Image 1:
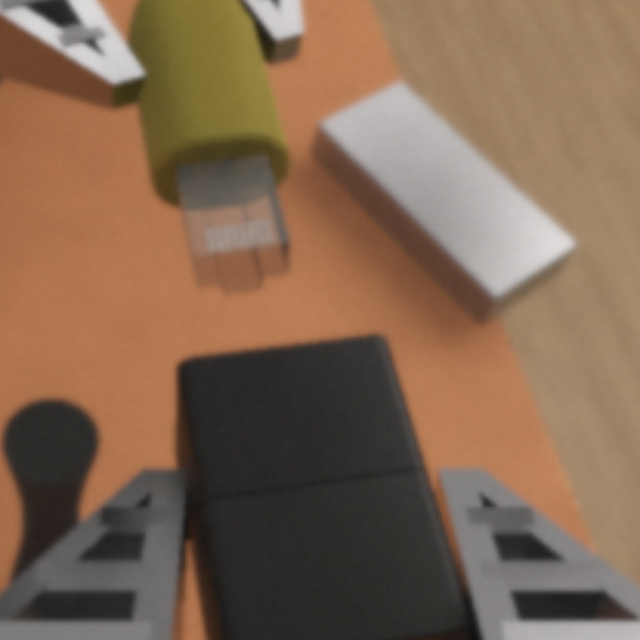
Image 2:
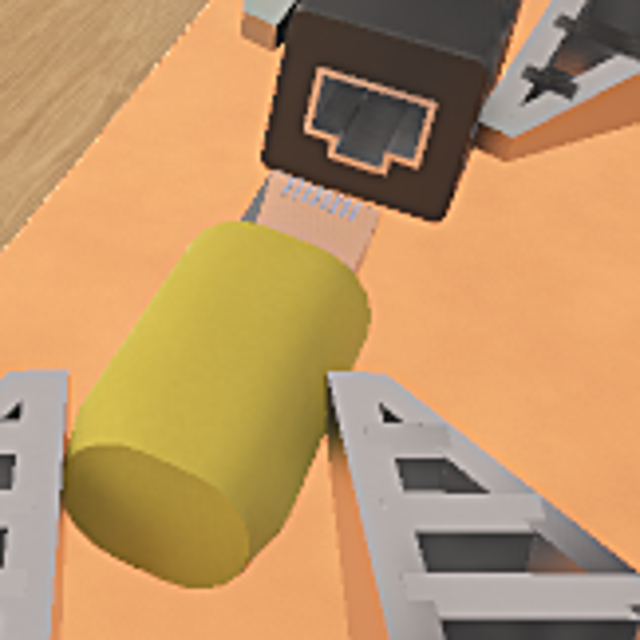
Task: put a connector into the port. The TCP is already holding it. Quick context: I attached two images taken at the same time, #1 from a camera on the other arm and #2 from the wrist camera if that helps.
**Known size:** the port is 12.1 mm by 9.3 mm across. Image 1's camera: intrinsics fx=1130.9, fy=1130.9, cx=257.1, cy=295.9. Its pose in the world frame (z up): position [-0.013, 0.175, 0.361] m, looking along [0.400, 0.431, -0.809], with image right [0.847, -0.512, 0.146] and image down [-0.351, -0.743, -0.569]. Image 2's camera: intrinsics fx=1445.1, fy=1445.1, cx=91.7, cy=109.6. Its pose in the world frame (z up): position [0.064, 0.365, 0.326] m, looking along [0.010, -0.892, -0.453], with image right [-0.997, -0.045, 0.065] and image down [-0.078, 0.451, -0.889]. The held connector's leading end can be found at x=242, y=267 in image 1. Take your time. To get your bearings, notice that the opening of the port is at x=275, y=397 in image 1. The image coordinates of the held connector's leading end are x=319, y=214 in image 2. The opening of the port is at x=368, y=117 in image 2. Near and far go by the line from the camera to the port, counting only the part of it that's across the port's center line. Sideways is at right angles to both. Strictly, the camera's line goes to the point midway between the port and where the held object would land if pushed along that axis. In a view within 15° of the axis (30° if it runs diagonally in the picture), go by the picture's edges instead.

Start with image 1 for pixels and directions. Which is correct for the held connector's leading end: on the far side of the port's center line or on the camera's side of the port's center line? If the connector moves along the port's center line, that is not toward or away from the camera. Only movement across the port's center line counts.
Far side

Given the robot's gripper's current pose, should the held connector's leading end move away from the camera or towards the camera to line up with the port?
Towards

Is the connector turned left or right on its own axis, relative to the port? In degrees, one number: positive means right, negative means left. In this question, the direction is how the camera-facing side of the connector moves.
-3.5

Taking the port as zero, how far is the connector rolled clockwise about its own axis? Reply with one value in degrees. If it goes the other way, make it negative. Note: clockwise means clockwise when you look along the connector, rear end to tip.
3.5

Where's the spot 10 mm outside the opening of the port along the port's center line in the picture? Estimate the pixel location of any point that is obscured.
x=258, y=324

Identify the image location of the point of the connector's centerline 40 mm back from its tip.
x=192, y=45

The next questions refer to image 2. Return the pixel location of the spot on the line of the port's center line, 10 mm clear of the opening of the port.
x=346, y=157

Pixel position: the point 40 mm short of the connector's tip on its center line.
x=184, y=458

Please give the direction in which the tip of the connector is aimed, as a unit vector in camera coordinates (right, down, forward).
[0.39, -0.42, 0.81]

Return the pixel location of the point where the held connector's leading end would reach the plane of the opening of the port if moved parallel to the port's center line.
x=365, y=129

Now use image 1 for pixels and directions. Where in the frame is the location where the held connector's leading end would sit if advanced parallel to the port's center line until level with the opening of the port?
x=274, y=405
